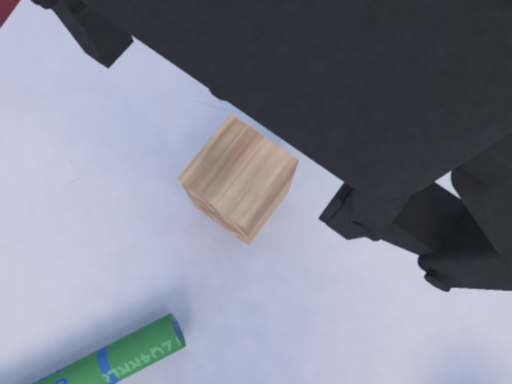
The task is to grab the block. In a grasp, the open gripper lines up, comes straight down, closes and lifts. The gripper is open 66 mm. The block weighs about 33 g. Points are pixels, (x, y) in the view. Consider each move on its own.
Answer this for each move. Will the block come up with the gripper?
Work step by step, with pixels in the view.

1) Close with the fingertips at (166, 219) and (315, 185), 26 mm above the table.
Way in: clear.
The fingers overlap it by 24 mm from their tips.
They meet a corner or a slope.
That's too steep for friction to hold.
Answer: No.

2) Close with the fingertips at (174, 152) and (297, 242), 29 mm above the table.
Way in: clear.
The fingers overlap it by 20 mm from their tips.
Width at the pads: 32 mm
Once gripped, the pads press on it head-on.
Weight: about 33 g
Center of mass: (240, 186), 6 mm horizontally from the middle of where it's gripped
The pads can hold that.
Answer: Yes.
